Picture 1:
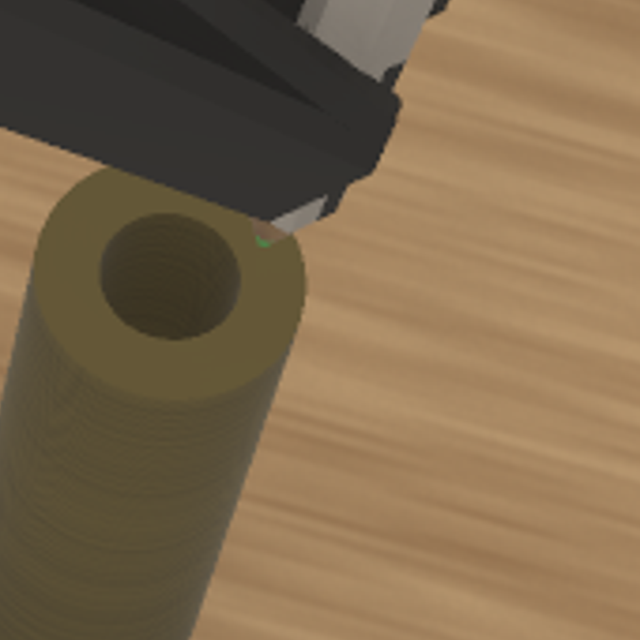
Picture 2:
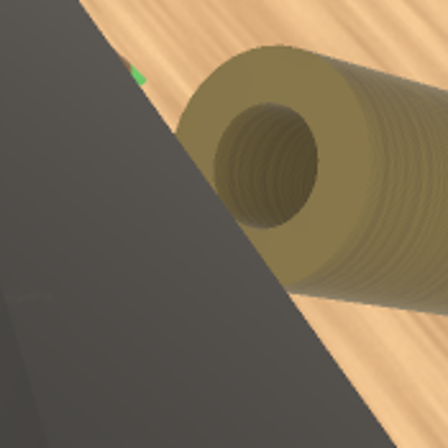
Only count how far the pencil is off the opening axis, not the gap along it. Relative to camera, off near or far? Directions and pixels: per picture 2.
Far
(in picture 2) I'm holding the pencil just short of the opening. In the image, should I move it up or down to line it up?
down
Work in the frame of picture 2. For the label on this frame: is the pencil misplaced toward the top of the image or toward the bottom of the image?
Top
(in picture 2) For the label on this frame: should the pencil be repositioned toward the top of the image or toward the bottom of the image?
Bottom
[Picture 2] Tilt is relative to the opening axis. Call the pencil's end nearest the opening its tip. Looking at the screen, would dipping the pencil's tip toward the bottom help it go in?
No
